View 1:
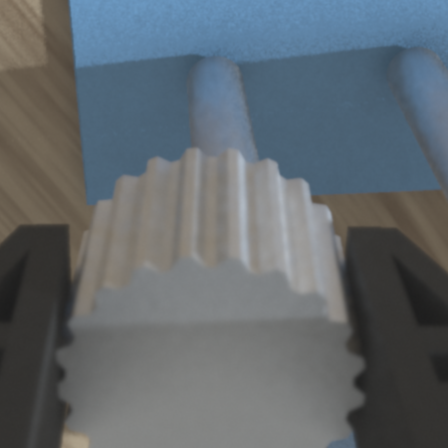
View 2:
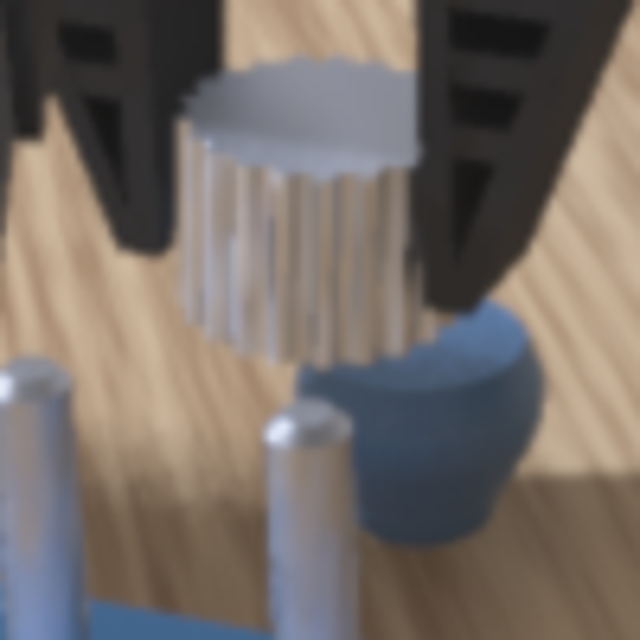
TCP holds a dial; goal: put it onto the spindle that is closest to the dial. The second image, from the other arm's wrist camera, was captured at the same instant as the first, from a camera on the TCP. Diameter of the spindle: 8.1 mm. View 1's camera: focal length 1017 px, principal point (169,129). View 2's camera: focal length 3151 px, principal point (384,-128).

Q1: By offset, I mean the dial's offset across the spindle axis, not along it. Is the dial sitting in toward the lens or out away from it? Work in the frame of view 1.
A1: in

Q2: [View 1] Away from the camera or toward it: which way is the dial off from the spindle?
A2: toward

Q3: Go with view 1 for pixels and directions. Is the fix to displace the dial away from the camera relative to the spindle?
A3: Yes

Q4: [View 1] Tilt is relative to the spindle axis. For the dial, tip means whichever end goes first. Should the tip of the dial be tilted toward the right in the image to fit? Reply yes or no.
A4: no

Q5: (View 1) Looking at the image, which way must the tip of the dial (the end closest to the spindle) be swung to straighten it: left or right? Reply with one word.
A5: left

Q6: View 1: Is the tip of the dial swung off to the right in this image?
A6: Yes.

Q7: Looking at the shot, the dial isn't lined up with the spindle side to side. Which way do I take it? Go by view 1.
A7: Right

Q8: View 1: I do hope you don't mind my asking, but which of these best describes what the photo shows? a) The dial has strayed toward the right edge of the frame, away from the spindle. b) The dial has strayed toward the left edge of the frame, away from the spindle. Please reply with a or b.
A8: b

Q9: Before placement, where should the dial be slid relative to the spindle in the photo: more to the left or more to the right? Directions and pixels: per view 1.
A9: It should be slid more to the right.
